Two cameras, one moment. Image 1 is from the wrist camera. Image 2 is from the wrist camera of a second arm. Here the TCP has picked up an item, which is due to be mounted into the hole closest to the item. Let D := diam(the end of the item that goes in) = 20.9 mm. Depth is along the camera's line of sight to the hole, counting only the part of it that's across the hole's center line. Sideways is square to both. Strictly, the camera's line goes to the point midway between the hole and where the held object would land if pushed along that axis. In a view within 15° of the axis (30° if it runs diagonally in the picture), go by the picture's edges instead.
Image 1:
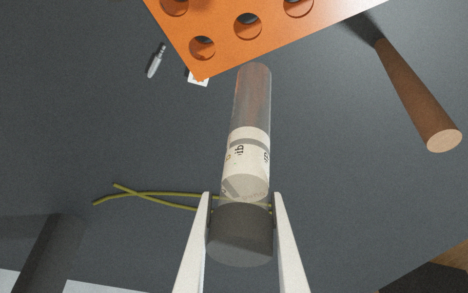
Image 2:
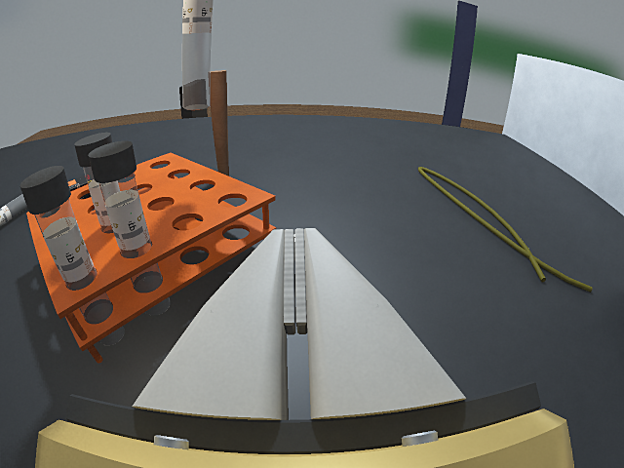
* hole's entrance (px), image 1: (247, 27)
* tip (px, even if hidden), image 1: (254, 75)
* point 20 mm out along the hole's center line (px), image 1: (248, 39)
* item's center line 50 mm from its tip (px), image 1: (249, 132)
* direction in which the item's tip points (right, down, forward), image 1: [0.09, -0.72, 0.68]
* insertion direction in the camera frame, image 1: [0.02, -0.70, 0.72]
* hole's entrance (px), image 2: (202, 185)
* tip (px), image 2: (196, 107)
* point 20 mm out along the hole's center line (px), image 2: (199, 162)
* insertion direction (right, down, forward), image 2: [-0.04, 0.83, 0.56]
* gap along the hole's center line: 64.2 mm
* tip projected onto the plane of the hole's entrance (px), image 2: (204, 183)
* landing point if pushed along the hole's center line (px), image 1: (252, 29)
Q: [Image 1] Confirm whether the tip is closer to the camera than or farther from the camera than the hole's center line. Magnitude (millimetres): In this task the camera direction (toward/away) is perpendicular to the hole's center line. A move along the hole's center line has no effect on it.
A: farther, 2.4 mm
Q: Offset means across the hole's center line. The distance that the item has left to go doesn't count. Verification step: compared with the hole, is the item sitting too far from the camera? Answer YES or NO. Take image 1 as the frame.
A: YES
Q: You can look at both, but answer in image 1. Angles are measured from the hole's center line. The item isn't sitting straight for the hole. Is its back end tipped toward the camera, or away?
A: Away
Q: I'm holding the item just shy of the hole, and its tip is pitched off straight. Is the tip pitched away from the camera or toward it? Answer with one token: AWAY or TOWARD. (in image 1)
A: TOWARD
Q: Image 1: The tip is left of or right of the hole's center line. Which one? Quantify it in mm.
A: right, 3.4 mm
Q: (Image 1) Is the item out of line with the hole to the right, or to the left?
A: right
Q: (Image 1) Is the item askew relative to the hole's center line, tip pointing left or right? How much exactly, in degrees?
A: right, 4°
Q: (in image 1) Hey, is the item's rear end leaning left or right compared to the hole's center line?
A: left
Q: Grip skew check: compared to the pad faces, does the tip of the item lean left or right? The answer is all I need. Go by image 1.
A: right
